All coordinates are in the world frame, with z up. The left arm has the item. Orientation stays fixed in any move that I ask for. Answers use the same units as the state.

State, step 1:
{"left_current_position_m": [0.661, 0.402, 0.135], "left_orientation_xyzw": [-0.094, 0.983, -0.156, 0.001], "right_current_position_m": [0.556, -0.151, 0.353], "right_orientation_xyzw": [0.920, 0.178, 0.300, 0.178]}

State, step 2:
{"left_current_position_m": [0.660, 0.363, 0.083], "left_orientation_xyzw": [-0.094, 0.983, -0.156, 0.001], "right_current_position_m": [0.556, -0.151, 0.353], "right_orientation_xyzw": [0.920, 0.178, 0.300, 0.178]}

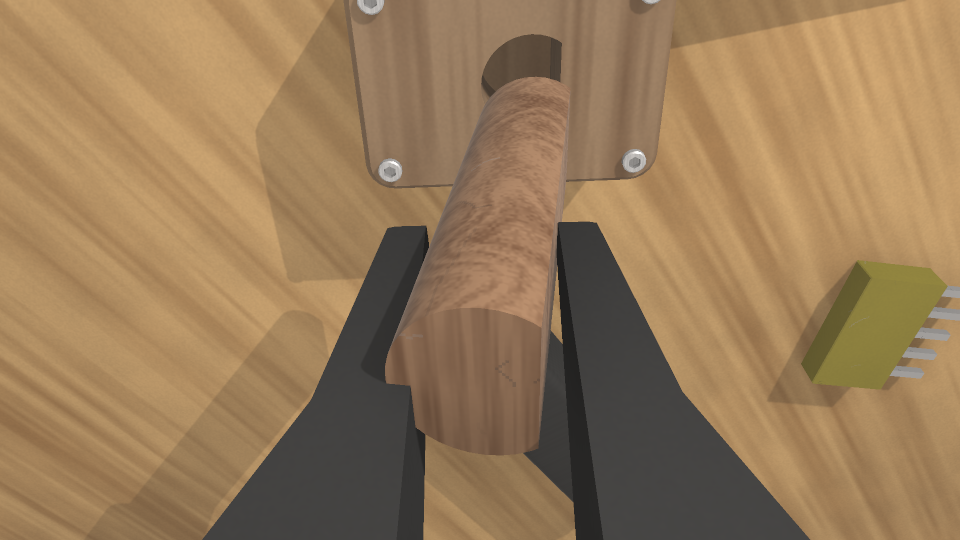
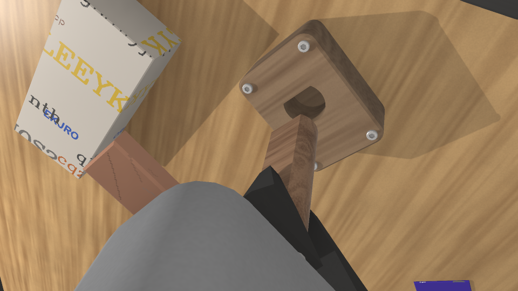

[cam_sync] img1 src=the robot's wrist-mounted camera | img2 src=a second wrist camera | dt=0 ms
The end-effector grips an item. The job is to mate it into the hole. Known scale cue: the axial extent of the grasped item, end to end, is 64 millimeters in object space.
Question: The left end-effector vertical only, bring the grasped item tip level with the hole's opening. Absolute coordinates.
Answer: [0.660, 0.363, 0.058]

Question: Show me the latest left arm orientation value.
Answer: [-0.094, 0.983, -0.156, 0.001]
